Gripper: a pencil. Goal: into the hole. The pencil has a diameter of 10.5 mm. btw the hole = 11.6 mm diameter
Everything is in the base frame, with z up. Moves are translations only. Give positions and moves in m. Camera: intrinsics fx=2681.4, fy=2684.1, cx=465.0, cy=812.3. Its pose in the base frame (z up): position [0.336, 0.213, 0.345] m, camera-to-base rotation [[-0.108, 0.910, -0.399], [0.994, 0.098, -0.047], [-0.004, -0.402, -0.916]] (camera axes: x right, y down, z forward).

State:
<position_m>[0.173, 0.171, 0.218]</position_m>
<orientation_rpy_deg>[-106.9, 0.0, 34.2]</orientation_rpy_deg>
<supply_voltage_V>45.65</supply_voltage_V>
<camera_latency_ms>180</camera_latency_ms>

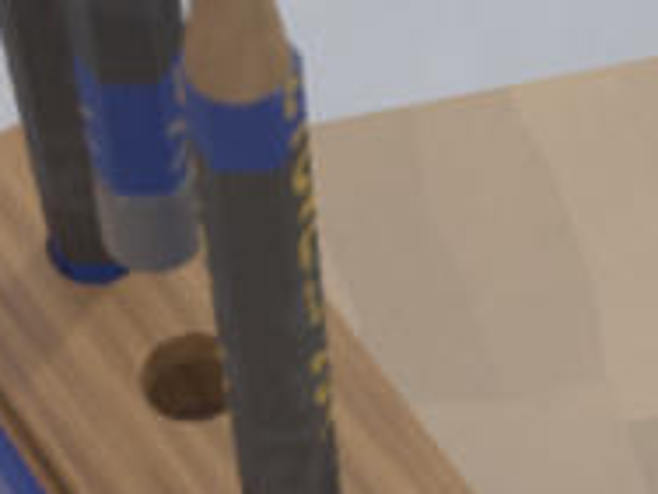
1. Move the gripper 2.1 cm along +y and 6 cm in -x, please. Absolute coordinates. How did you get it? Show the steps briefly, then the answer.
Now at [0.173, 0.171, 0.218]
Move by [-0.060, 0.021, 0.000]
x: 0.173 - 0.060 = 0.113
y: 0.171 + 0.021 = 0.192
z: 0.218 + 0.000 = 0.218
=> [0.113, 0.192, 0.218]
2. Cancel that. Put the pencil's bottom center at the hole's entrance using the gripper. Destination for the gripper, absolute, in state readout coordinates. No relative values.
[0.173, 0.172, 0.193]
